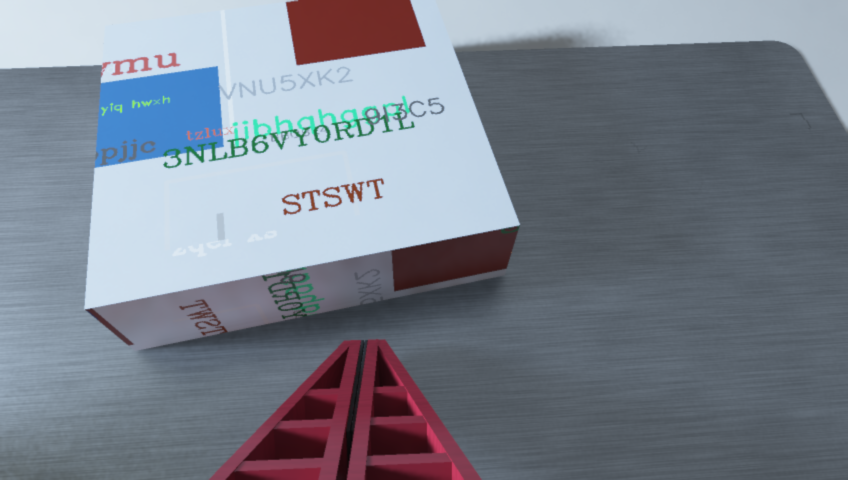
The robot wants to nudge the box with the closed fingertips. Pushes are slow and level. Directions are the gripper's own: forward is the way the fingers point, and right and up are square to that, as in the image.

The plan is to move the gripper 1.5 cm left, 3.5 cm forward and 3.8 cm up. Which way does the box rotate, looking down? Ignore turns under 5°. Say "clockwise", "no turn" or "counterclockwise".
no turn
